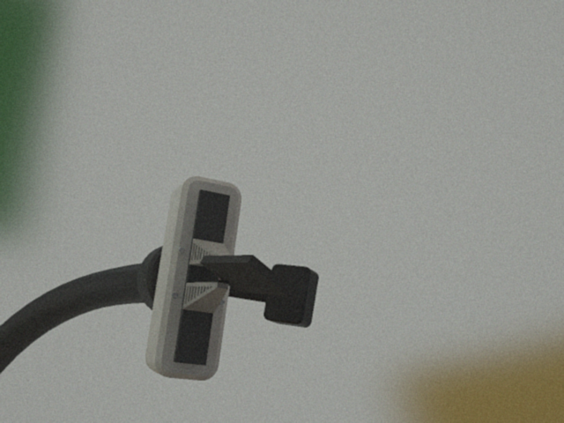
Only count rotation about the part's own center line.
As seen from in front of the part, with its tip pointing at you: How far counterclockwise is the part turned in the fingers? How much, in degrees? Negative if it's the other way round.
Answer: -27
